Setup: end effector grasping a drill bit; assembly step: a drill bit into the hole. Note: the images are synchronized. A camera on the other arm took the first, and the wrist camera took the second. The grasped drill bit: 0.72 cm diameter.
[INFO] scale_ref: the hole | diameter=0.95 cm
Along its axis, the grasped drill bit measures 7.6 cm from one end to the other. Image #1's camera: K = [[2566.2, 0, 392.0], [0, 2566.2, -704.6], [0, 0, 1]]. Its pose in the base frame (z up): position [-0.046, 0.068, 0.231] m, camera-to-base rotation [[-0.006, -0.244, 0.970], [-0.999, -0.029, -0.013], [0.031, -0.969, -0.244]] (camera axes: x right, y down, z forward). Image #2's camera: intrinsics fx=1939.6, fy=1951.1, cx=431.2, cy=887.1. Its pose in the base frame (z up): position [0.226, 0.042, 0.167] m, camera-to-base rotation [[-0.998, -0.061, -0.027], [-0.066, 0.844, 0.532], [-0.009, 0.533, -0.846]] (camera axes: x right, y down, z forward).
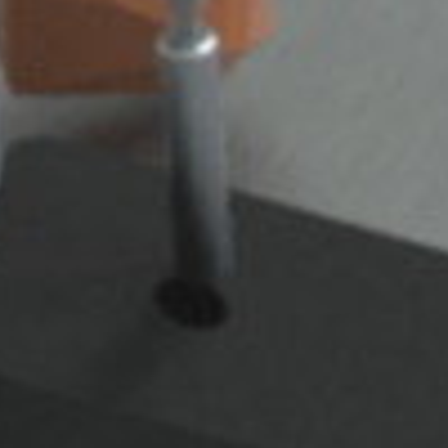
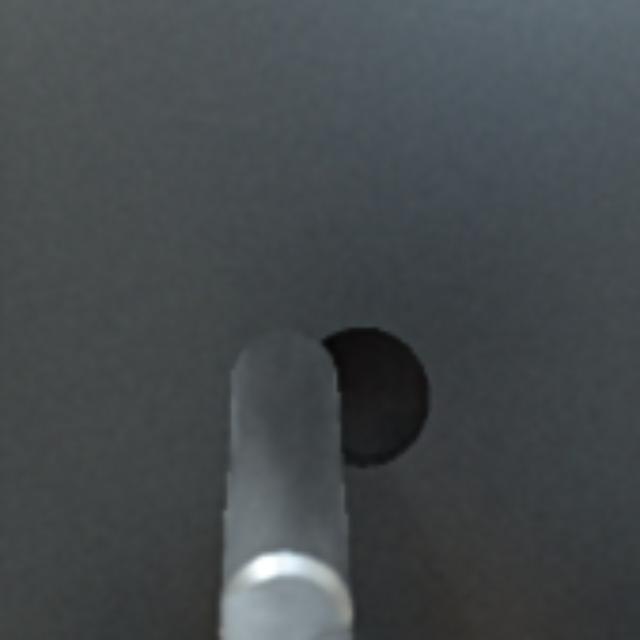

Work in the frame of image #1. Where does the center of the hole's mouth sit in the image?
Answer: (191, 303)
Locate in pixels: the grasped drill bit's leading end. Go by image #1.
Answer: (204, 270)
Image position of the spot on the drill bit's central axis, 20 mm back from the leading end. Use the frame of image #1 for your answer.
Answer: (194, 135)
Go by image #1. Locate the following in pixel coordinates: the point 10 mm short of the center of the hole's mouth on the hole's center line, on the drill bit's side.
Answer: (215, 234)
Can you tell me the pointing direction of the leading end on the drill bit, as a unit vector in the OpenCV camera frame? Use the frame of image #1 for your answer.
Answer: [0.04, 0.95, 0.32]
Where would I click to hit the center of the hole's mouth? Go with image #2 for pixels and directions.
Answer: (362, 397)
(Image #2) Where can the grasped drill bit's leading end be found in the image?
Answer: (285, 377)
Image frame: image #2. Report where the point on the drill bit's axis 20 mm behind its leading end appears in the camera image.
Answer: (285, 505)
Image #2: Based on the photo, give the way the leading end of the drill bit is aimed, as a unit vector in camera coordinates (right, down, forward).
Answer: [-0.06, -0.60, 0.80]
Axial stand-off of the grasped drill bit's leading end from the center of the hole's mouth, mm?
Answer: 1 mm
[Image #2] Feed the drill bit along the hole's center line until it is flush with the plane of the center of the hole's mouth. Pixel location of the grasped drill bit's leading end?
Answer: (286, 377)
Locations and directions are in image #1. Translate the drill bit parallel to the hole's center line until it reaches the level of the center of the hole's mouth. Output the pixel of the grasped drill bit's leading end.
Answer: (201, 278)
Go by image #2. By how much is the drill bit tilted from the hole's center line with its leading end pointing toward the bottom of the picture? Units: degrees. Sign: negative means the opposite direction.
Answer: -21
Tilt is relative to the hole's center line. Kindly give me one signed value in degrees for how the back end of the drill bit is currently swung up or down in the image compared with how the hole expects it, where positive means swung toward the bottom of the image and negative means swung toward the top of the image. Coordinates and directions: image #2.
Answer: +21°
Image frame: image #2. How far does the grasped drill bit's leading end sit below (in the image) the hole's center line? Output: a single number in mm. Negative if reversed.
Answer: -1
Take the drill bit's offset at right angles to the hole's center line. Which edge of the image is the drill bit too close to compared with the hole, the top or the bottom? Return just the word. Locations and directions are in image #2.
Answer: top
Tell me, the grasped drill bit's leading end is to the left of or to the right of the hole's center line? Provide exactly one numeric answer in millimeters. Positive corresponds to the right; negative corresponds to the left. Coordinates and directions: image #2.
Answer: -5
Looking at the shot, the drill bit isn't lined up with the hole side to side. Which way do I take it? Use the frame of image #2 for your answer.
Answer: Right
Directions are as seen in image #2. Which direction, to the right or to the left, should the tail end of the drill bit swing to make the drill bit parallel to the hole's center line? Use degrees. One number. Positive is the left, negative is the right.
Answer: +3
